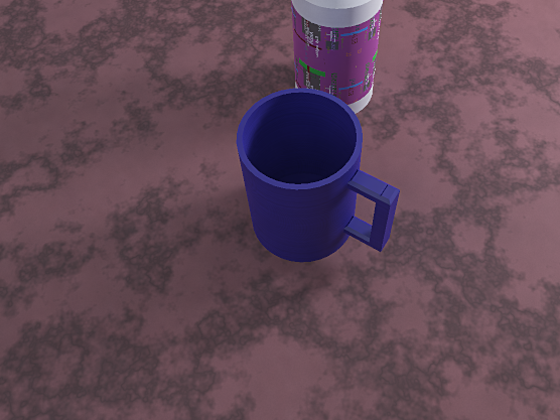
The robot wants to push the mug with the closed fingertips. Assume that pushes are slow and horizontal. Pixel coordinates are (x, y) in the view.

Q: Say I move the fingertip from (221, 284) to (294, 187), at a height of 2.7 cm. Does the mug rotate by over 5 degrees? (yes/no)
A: yes
